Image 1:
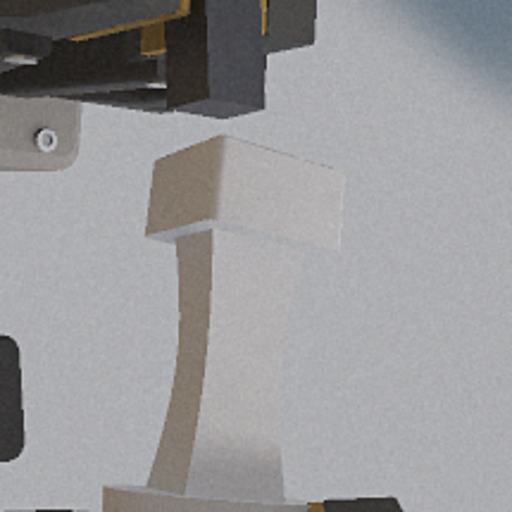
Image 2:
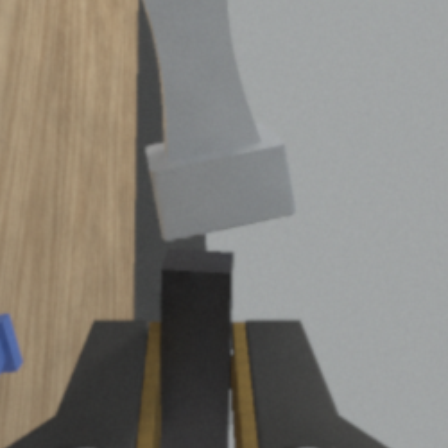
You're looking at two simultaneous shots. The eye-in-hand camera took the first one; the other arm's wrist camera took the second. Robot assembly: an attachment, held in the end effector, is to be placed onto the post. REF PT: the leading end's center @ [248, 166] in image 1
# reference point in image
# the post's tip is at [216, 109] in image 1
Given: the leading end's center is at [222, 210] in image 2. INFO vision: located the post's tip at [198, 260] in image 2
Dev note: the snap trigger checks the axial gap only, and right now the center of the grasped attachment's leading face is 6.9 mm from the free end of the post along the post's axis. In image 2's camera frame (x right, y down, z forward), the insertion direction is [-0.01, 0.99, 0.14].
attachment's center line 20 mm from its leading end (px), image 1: [231, 331]
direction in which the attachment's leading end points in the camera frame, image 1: [0.11, -0.96, 0.26]
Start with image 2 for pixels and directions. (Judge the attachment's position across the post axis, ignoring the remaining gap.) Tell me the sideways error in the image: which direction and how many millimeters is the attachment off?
Right, 3.4 mm
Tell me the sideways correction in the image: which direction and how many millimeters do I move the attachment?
Left, 3.4 mm
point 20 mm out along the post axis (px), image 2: [200, 123]
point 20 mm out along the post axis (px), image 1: [222, 274]
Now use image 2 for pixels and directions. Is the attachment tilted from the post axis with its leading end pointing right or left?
right
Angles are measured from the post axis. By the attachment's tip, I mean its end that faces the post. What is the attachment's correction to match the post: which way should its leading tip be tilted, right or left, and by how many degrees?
Left, 11 degrees
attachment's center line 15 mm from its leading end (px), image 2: [204, 109]
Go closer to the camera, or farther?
Closer.
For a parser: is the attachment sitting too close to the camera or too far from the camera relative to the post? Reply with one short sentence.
It is too far from the camera.
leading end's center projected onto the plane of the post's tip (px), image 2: [221, 256]
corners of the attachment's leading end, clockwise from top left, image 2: [157, 207], [272, 182], [298, 214], [163, 243]
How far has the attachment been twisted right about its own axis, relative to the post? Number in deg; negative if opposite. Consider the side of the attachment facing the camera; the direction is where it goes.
12
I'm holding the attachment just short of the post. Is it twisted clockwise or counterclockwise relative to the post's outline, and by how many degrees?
Counterclockwise, 12 degrees.
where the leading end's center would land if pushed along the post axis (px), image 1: [245, 110]
